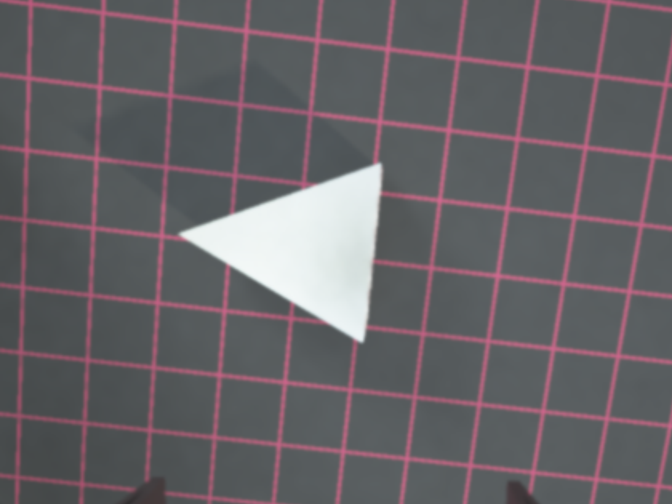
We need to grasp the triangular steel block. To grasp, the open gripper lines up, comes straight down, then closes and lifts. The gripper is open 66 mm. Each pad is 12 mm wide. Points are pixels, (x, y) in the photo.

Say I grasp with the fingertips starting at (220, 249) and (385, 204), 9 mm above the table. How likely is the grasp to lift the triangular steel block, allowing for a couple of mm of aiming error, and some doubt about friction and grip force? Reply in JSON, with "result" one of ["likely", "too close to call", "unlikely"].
{"result": "unlikely"}
